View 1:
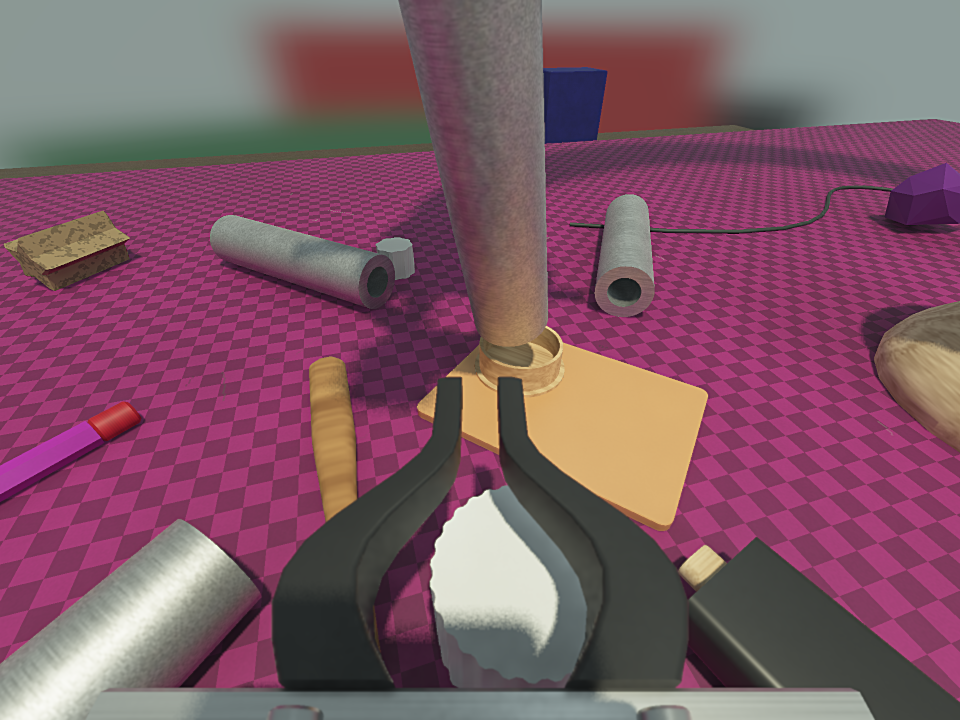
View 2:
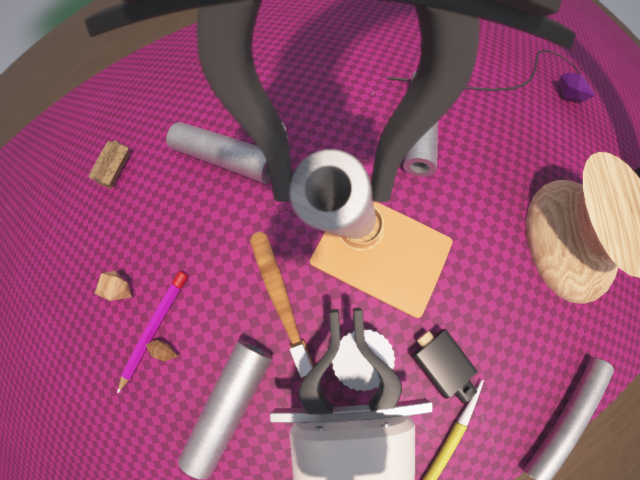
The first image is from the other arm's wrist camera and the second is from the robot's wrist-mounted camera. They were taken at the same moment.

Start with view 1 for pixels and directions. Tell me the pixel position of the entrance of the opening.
[521, 342]
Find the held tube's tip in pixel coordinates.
[511, 317]
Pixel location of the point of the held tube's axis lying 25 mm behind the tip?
[504, 268]
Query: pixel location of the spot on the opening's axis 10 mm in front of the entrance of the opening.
[522, 321]
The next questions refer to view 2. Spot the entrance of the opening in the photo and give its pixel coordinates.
[361, 222]
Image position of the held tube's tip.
[355, 218]
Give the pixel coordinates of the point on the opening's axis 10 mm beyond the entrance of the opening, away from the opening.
[362, 217]
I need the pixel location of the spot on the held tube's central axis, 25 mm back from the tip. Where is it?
[352, 215]
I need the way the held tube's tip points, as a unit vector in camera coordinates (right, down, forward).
[0.21, 0.01, 0.98]
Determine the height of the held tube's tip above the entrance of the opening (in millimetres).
13.4
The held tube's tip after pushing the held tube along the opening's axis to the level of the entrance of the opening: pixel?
[354, 225]
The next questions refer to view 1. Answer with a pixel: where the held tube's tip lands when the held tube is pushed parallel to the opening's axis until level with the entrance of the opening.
[509, 345]
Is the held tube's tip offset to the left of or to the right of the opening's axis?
left
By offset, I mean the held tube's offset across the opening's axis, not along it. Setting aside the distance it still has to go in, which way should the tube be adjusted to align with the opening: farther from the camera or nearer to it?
Farther
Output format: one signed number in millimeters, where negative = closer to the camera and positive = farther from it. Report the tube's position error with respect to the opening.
-2.7
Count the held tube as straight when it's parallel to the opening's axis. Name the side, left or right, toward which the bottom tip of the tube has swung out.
right
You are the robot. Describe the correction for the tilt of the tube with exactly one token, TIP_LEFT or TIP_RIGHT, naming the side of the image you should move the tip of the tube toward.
TIP_LEFT
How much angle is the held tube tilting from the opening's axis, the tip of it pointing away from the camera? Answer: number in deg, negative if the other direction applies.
17
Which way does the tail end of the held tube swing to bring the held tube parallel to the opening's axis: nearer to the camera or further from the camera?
further
